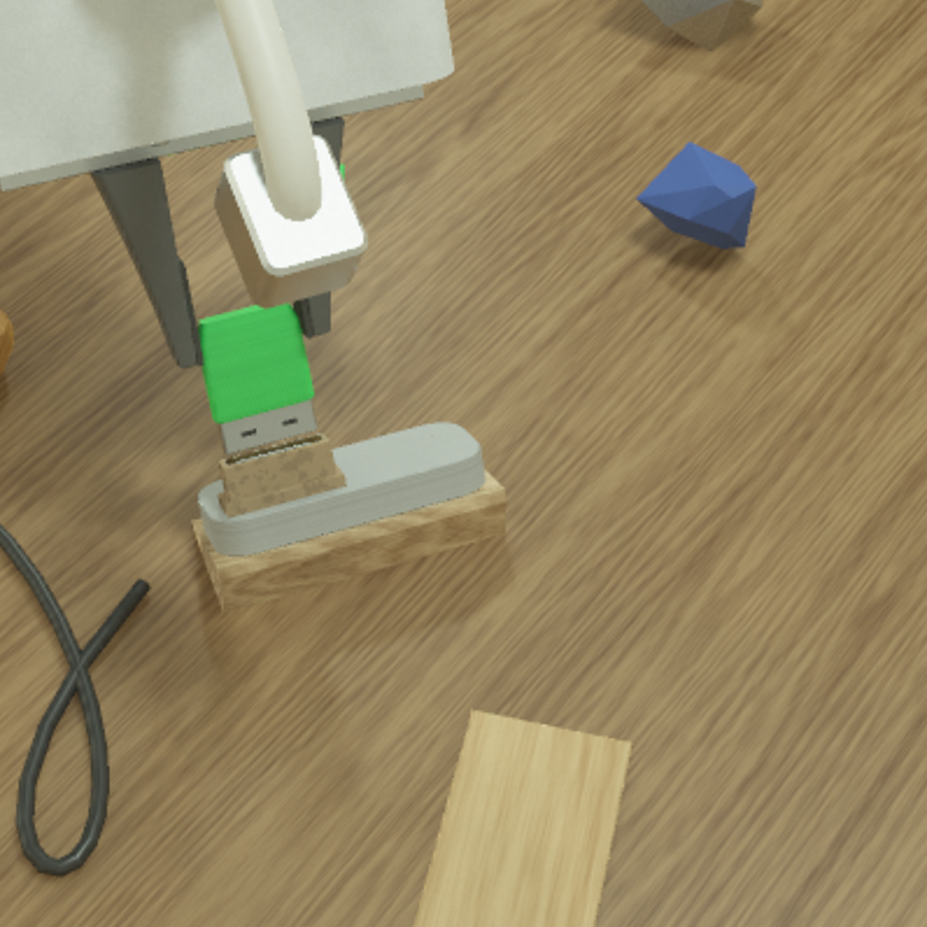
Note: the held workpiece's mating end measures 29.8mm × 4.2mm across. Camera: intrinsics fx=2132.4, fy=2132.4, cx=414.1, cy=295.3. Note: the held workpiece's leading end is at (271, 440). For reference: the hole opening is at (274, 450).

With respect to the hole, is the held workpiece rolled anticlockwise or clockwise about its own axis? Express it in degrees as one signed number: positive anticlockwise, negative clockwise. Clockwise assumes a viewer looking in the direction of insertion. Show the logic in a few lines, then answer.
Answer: Across its leading end, its midline runs from (224, 453) to (317, 427)
Matched to the hole, that would run from (224, 453) to (317, 427)
So it's rolled about 0°
=> 0

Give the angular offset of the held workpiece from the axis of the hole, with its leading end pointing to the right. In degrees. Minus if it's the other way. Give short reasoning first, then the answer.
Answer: Leading end at (271, 440)
30 mm back along its center line: (251, 348)
If it were straight, that would be at (252, 348)
The difference has a component of 1.2 px to the left
At about 3.33 px/mm, that's 1.2 / 3.33 = 0.4 mm
Its back end leans asin(0.4 / 30) = 1° that way, so its leading end points to the right
=> 1

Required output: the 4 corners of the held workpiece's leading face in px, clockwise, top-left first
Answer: (222, 451), (315, 425), (319, 429), (225, 455)

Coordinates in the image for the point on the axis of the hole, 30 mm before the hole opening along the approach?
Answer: (255, 358)

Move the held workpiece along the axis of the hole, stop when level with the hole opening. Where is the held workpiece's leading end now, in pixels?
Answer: (272, 447)
